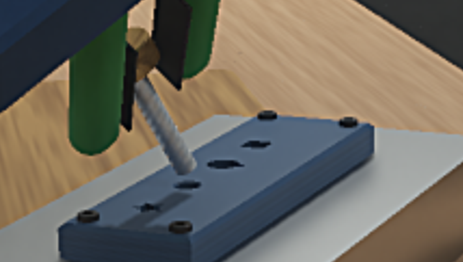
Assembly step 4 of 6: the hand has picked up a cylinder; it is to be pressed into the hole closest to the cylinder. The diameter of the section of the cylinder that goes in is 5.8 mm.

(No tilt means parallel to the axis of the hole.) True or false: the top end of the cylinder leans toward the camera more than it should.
True

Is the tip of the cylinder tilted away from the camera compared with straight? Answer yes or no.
yes

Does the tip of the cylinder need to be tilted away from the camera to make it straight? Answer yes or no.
no

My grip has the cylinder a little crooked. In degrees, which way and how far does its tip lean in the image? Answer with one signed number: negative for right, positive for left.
-24.0°

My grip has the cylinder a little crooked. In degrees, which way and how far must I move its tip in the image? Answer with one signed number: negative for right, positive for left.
24.0°

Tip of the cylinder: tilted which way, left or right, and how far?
24.0° to the right
